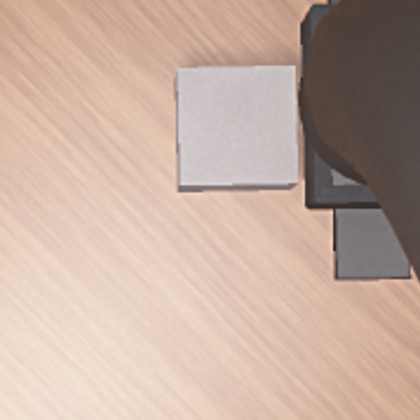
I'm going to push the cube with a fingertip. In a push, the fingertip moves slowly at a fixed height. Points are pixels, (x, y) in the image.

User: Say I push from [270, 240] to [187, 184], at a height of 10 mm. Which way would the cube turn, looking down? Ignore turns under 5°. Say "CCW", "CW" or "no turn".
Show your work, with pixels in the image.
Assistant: In the image, it goes mostly left.
The center of mass is at [235, 130].
The push's line passes below the center of mass.
Pushing left, below the center of mass, turns it clockwise.
Answer: CW
